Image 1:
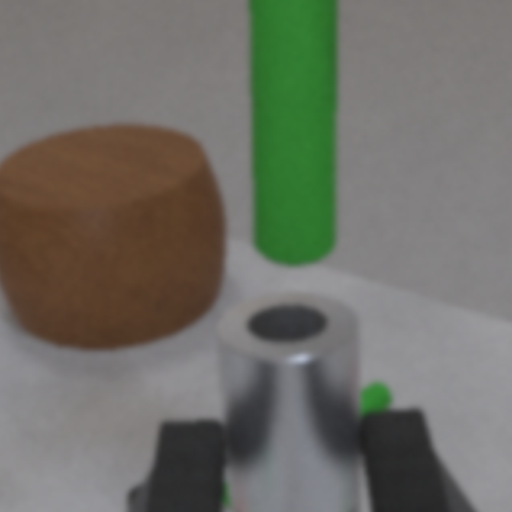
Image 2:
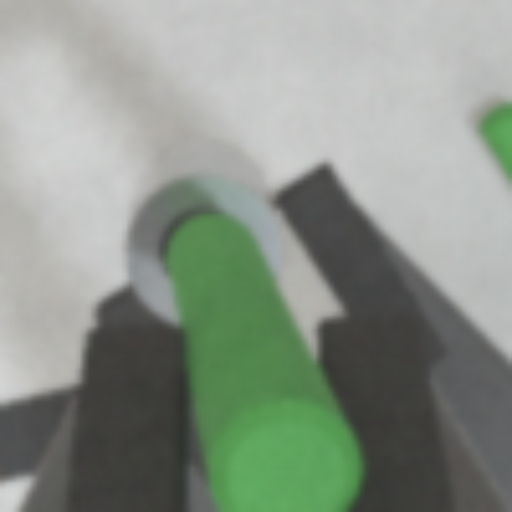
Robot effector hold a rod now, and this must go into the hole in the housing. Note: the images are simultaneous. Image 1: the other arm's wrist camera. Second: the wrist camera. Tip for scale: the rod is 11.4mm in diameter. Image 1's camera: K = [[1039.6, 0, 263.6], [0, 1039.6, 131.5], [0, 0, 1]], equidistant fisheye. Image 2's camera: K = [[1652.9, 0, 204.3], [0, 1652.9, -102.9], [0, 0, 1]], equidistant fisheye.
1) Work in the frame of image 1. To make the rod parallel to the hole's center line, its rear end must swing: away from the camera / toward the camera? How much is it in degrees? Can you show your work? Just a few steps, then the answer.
If it were straight, the rod would be seen about 66° from end-on
It's seen about 64° from end-on
Its rear end leans 66 - 64 = 2° toward the camera, so its leading end points away from the camera
So: away, 2°
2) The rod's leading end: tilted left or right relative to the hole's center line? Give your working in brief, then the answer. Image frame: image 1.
Leading end at [294, 252]
30 mm back along its center line: [293, 41]
If it were straight, that would be at [283, 40]
The difference has a component of 9.6 px right
At about 7.73 px/mm, that's 9.6 / 7.73 = 1.2 mm
Its rear end leans asin(1.2 / 30) = 2° that way, so its leading end points left
So: left
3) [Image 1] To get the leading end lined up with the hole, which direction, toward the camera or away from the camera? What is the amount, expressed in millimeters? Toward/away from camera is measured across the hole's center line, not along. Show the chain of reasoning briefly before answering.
Leading end at [294, 252], hole at [286, 323]
Gap along the axis ≈ 10.7 mm
Pushed straight in, it lands at [297, 320]
Its miss has a component of 2.4 px away from the camera
Scale that way ≈ 3.29 px/mm
Offset = 2.4 / 3.29 = 0.7 mm
So: toward, 0.7 mm
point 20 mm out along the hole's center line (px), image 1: [279, 192]
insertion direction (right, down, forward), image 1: [0.06, 0.95, 0.30]
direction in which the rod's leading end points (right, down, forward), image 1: [0.01, 0.94, 0.33]
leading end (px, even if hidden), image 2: [213, 257]
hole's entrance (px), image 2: [204, 251]
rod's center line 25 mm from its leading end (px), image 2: [229, 304]
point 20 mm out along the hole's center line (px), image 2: [206, 285]
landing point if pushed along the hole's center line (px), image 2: [211, 240]
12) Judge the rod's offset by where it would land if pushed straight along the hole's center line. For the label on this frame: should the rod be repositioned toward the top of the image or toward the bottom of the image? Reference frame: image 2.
Bottom
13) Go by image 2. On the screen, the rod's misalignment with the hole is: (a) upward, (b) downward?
(a) upward
